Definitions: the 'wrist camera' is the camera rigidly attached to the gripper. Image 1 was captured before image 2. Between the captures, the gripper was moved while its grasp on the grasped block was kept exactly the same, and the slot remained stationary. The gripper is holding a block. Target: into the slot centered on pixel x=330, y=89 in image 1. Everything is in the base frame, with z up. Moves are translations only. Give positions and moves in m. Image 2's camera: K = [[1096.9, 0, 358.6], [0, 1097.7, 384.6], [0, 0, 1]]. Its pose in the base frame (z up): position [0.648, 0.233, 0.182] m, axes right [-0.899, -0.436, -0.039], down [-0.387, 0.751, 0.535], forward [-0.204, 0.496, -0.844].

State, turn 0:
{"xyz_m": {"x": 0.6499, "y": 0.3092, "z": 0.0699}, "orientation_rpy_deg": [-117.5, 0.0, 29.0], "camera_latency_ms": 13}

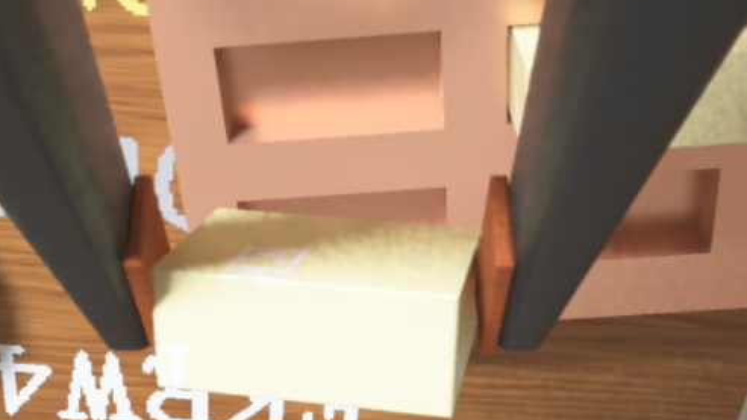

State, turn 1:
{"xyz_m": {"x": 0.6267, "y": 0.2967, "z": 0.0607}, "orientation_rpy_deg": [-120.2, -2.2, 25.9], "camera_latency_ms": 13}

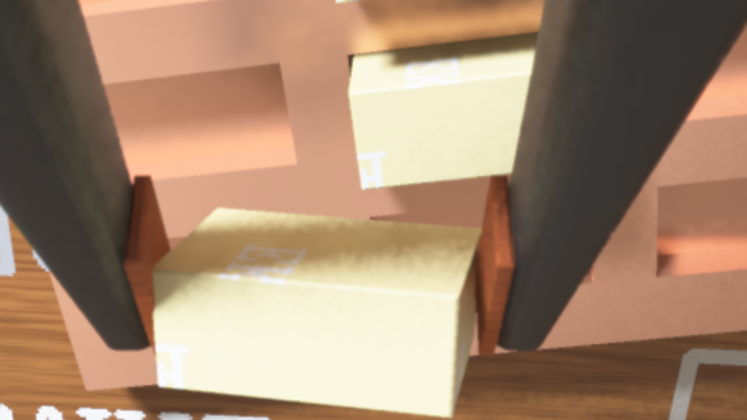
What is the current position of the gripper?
{"x": 0.6267, "y": 0.2967, "z": 0.0607}

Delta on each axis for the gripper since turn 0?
{"x": -0.0232, "y": -0.0125, "z": -0.0092}
